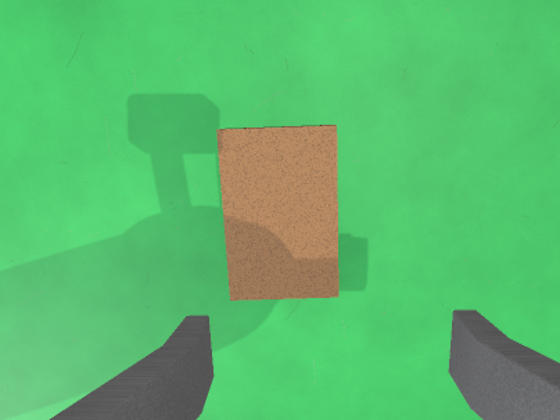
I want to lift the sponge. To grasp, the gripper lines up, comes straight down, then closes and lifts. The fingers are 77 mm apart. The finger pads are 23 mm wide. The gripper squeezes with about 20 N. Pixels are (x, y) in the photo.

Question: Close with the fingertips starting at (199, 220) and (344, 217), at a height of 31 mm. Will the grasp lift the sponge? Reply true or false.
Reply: false
